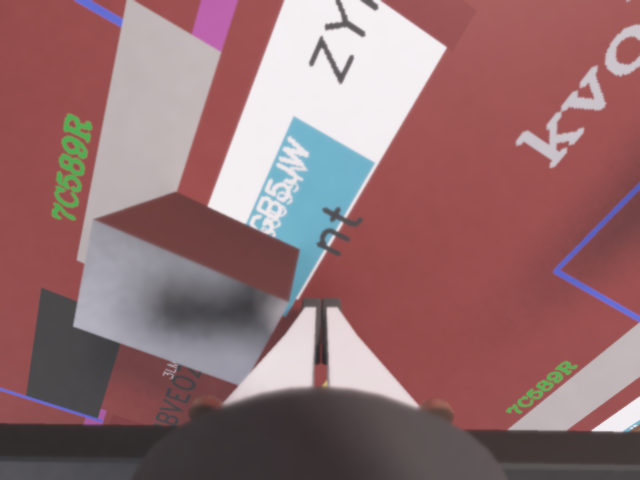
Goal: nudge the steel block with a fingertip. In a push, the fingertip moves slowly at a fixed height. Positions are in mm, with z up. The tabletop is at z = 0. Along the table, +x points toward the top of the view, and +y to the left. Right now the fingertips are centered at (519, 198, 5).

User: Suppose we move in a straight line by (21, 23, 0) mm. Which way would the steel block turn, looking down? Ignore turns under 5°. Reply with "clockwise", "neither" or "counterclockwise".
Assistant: counterclockwise

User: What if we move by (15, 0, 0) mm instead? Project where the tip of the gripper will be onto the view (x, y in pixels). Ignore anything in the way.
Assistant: (321, 270)

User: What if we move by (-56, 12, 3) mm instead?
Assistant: (293, 418)
